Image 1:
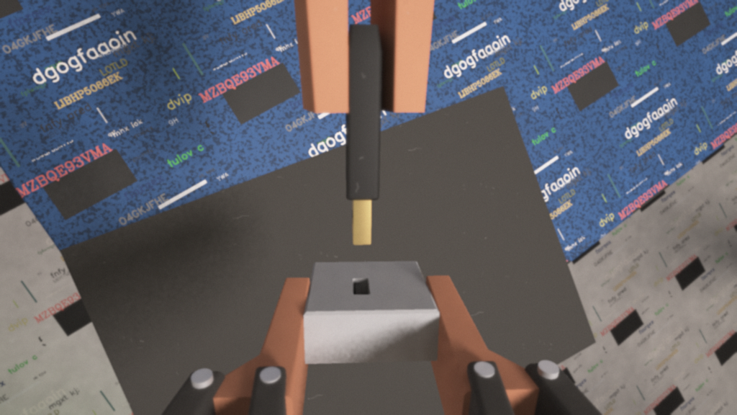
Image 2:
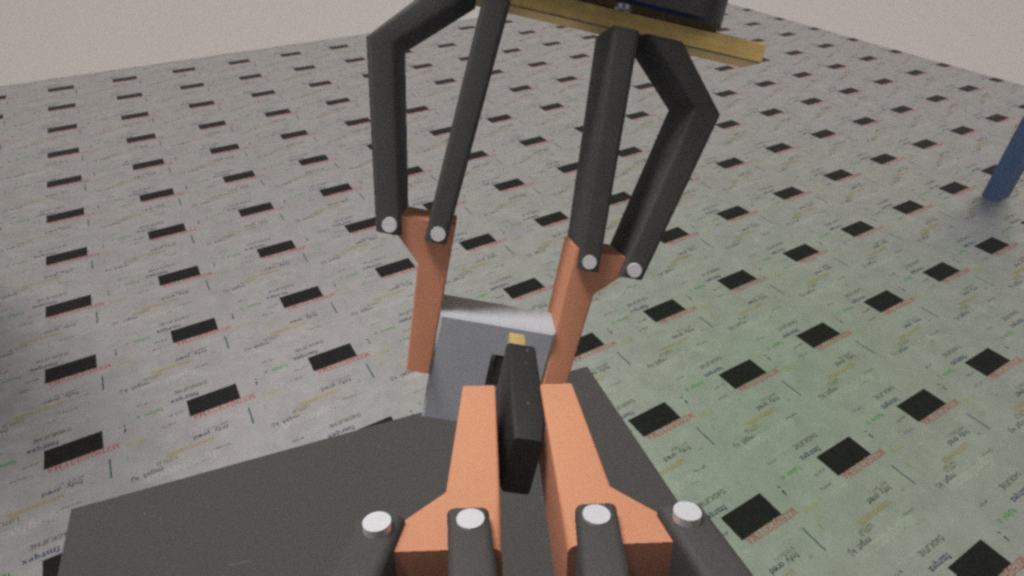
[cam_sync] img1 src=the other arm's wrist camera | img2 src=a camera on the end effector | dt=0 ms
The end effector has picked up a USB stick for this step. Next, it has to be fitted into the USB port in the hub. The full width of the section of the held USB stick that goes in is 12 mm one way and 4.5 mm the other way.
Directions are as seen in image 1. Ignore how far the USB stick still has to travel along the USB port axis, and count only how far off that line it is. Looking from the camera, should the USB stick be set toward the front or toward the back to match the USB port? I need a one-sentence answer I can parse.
It should be set toward the back.
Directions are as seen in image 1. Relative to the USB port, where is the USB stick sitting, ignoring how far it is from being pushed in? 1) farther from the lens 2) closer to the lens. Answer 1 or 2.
2
